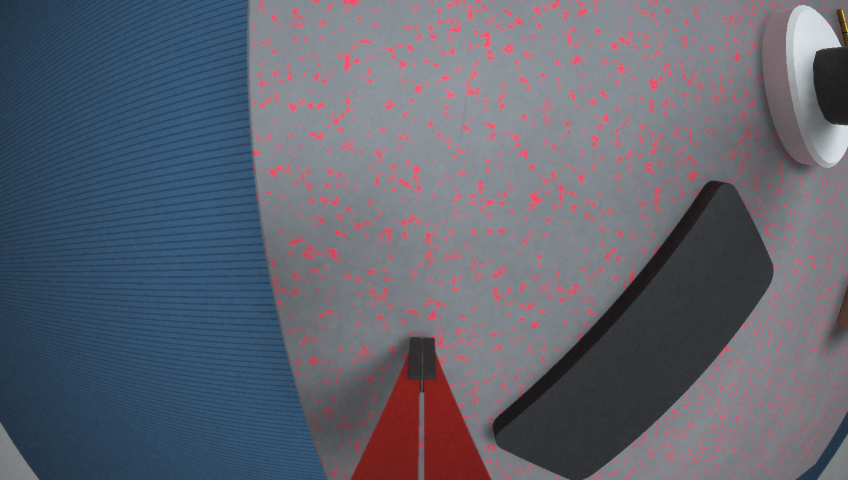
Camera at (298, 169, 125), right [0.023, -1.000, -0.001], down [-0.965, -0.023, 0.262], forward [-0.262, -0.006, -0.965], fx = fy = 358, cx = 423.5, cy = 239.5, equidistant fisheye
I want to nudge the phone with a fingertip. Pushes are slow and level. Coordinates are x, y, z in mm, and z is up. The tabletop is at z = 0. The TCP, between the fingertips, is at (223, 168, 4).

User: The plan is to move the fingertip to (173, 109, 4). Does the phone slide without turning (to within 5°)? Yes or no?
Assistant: No
